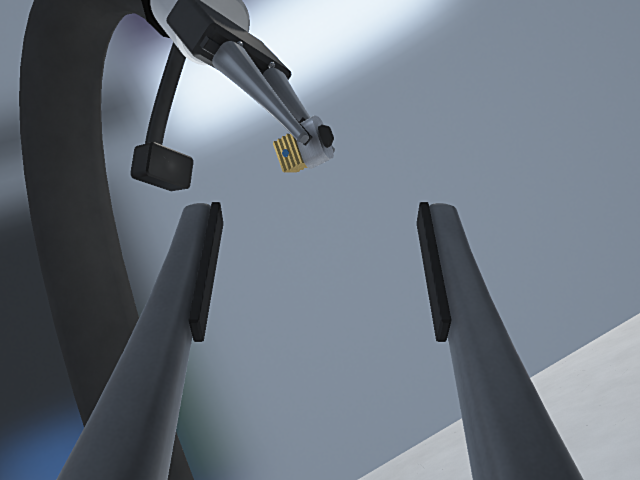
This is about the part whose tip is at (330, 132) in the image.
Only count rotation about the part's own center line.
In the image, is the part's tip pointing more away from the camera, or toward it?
toward

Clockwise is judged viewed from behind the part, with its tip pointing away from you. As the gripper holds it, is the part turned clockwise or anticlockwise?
clockwise

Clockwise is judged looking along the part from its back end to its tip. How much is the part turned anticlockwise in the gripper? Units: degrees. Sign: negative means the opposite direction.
-18.6

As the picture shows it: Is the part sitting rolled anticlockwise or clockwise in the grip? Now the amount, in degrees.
18.6° anticlockwise

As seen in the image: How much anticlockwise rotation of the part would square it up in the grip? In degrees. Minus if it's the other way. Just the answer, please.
-18.6
